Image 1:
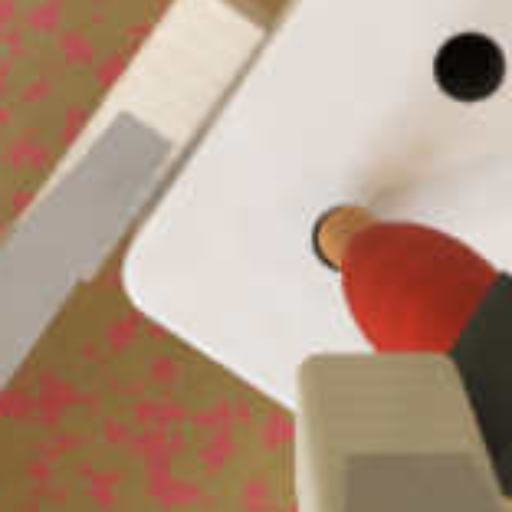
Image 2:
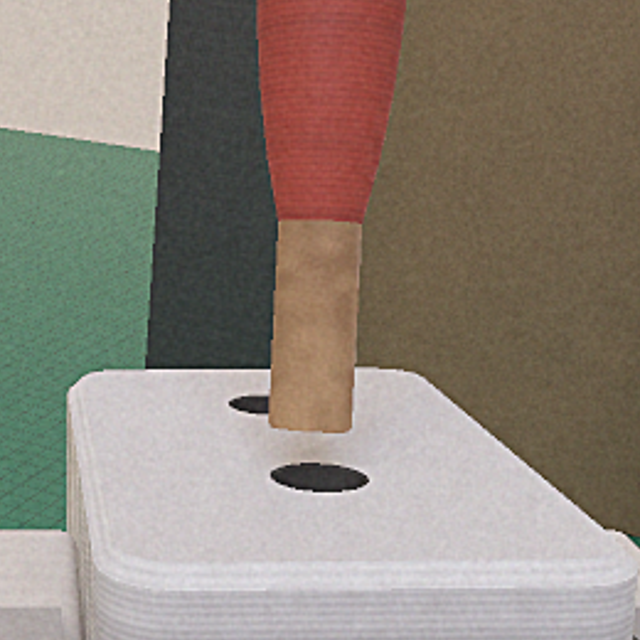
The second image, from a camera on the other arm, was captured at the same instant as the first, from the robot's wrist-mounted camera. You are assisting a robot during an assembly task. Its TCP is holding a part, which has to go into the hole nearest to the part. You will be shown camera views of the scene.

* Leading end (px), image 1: (348, 236)
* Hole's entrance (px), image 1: (347, 239)
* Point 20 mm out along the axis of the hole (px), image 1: (349, 298)
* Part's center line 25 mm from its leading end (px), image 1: (396, 277)
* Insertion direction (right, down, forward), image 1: [0.07, -0.18, 0.98]
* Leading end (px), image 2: (309, 429)
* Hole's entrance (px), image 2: (319, 477)
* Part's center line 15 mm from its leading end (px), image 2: (319, 227)
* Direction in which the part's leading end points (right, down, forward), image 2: [-0.05, 1.00, 0.00]
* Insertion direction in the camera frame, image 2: [0.00, 0.98, 0.19]
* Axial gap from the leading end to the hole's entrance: 3 mm
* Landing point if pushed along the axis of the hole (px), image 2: (308, 472)
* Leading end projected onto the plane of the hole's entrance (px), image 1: (348, 227)
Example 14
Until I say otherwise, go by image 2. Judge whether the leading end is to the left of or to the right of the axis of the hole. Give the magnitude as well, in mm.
Left, 1 mm
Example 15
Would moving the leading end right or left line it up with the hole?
Right
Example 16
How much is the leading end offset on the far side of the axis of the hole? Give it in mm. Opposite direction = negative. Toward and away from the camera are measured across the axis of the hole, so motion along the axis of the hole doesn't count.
1
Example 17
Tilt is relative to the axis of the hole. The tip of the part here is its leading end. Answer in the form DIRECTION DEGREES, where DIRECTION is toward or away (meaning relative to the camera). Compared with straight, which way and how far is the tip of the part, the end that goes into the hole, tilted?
toward 11
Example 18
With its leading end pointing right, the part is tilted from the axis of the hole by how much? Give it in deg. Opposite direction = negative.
-1
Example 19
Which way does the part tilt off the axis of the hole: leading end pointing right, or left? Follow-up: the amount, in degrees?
Left, 1 degree
